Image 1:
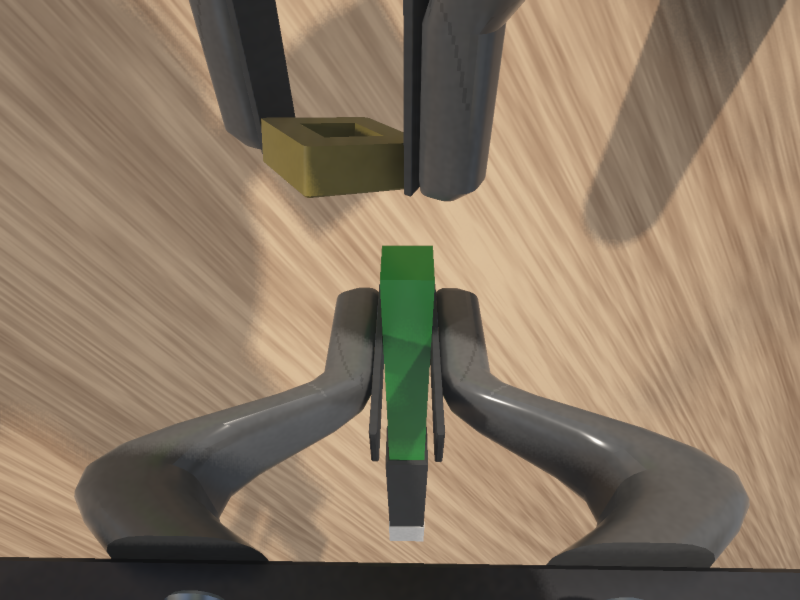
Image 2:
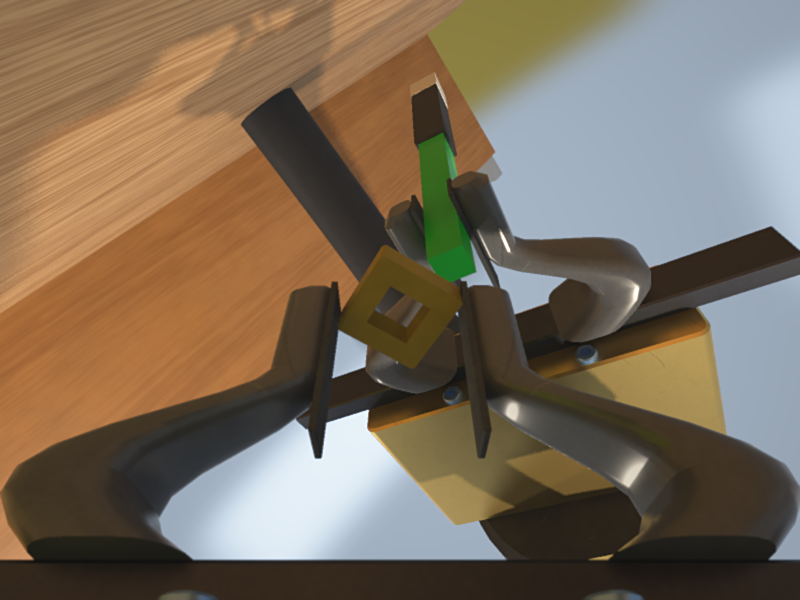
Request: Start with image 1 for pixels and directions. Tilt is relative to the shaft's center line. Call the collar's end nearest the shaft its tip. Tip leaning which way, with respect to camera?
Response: Toward the camera.

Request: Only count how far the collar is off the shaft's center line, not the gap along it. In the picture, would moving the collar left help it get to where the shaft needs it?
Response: No

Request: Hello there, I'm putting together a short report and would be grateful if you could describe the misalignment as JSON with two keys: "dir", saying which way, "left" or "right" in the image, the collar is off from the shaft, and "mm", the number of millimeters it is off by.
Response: {"dir": "left", "mm": 8.3}

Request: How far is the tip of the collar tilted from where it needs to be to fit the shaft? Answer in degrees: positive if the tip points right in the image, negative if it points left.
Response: -7°

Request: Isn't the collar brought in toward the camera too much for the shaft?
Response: No
